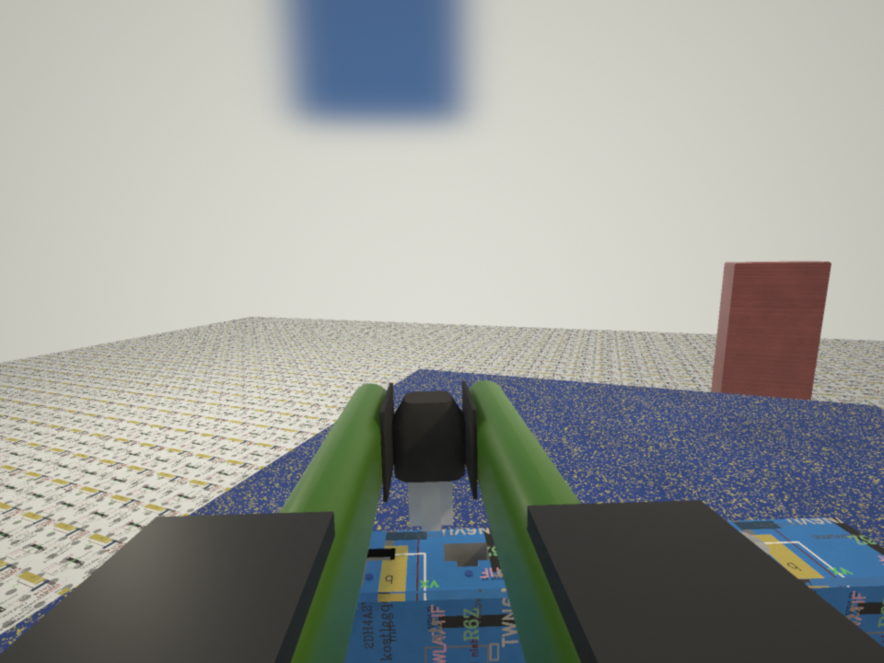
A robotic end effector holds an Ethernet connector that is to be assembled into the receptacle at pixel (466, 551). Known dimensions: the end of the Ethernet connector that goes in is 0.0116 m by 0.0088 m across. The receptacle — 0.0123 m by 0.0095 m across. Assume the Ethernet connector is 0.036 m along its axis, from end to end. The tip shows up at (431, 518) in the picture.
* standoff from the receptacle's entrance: 1.02 cm
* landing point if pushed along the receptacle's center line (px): (432, 551)
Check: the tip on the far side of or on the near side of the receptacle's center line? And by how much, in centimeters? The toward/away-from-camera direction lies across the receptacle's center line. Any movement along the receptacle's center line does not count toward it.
far side, 0.01 cm
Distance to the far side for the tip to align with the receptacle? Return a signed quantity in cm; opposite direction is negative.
-0.01
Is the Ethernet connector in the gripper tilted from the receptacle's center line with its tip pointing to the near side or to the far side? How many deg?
far side, 3 deg
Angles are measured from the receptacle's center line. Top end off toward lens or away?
toward
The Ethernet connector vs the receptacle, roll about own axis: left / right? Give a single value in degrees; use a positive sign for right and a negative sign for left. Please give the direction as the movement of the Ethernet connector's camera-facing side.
0
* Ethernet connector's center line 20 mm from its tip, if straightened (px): (429, 450)
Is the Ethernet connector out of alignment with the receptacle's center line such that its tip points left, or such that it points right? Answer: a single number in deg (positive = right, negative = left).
0
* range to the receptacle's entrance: 13.4 cm
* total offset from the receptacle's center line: 0.95 cm
